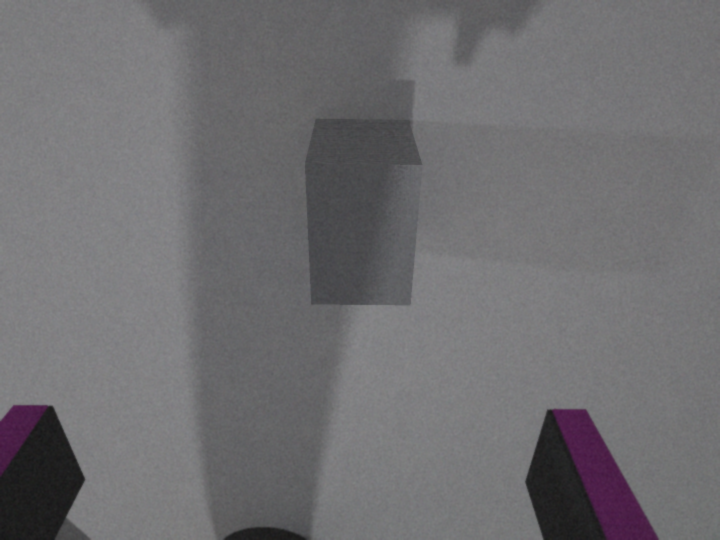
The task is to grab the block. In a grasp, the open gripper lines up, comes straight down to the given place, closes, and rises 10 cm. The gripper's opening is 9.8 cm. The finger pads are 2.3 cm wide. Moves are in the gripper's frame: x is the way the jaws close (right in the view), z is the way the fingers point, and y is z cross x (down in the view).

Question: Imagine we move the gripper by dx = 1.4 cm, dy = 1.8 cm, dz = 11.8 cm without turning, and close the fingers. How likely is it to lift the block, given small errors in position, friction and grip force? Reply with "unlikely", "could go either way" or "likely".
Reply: could go either way

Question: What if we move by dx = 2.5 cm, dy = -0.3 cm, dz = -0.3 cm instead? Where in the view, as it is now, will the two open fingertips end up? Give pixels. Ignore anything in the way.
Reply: (181, 448) and (664, 451)

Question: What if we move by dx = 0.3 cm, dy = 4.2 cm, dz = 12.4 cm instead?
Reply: (232, 282) and (444, 285)

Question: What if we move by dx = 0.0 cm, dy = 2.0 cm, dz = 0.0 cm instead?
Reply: (96, 501) and (517, 503)

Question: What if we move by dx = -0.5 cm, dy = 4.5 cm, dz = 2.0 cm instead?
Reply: (133, 488) and (467, 490)

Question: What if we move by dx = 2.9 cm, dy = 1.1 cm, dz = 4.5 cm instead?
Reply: (251, 345) and (579, 348)

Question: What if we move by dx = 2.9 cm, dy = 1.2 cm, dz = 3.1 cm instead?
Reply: (242, 380) and (597, 383)

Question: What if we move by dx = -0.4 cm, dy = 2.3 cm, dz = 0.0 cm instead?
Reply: (81, 509) and (497, 511)
